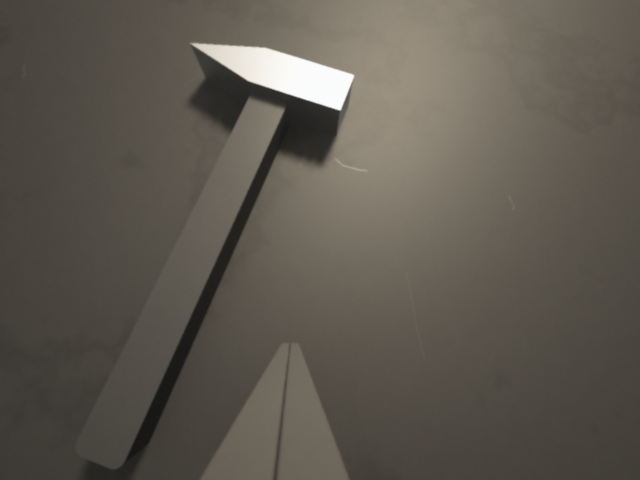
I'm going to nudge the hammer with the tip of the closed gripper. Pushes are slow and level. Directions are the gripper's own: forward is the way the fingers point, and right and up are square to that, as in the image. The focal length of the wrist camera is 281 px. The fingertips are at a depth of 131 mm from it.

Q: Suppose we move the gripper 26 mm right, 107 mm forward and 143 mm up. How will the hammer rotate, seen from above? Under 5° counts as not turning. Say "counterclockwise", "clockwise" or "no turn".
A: counterclockwise

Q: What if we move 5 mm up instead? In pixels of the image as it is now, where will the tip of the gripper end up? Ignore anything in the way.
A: (289, 339)
